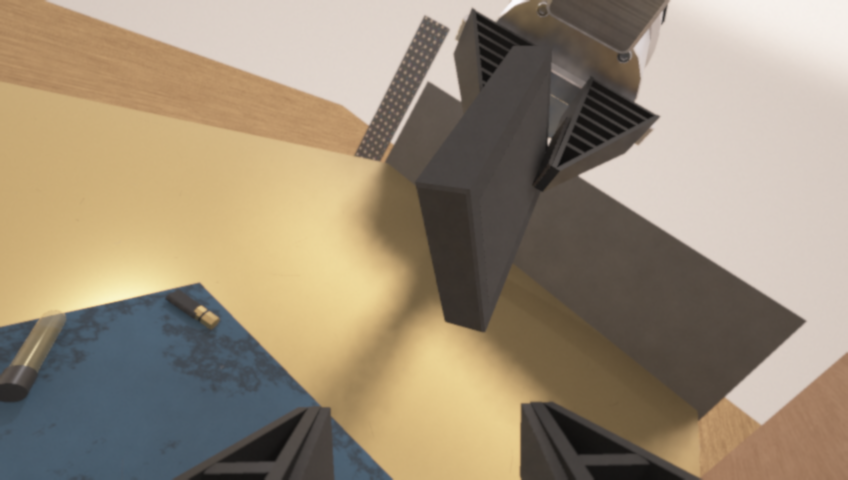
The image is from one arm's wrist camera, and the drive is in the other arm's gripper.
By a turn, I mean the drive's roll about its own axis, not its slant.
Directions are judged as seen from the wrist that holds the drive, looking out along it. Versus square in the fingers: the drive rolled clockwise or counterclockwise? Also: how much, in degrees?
clockwise, 29°
